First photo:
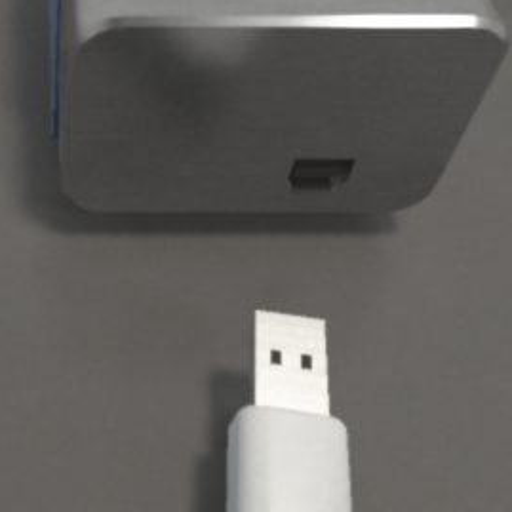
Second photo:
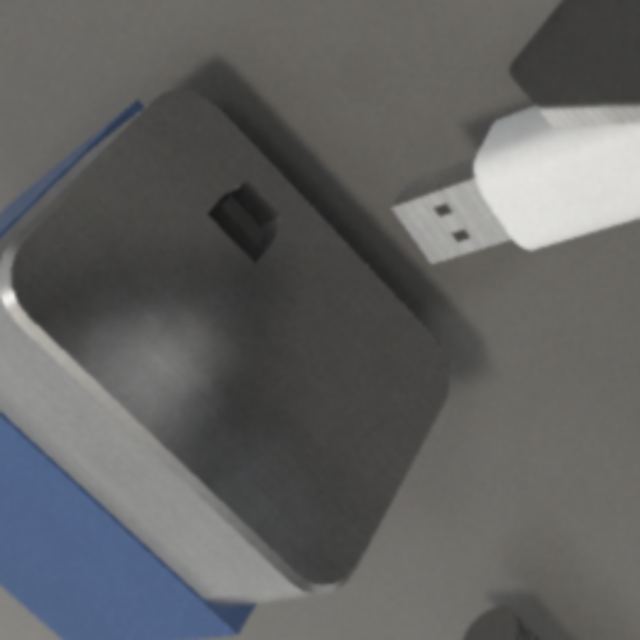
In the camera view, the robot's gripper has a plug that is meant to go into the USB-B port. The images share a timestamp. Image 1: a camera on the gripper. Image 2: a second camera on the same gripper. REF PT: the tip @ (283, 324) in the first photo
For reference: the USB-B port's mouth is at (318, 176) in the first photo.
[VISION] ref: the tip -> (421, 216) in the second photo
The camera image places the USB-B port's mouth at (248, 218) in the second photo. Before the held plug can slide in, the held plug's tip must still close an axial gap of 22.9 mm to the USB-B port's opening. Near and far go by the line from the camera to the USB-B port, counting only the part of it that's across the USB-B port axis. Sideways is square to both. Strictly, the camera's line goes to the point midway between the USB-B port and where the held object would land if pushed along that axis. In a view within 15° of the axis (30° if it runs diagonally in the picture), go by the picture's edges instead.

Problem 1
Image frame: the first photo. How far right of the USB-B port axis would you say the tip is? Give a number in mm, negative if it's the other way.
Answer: -9.2

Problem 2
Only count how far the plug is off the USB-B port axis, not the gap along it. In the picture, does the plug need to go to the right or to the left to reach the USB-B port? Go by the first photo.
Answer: It needs to go to the right.
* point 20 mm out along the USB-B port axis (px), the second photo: (345, 161)

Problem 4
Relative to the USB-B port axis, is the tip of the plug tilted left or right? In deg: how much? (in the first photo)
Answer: right, 10.9 degrees

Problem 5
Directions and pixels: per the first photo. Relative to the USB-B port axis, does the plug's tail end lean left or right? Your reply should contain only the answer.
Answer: left

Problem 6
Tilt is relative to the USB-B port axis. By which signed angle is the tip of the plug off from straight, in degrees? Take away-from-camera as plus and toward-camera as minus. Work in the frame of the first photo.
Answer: -3.2°
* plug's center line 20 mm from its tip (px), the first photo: (286, 499)
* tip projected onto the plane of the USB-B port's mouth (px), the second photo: (302, 274)

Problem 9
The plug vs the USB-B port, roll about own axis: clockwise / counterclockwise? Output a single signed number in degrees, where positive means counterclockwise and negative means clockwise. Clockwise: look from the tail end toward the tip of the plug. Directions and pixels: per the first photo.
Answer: 0.0
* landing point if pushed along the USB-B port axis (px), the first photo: (249, 176)
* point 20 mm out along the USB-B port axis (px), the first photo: (356, 303)
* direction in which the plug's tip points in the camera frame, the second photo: [-0.76, 0.29, 0.58]
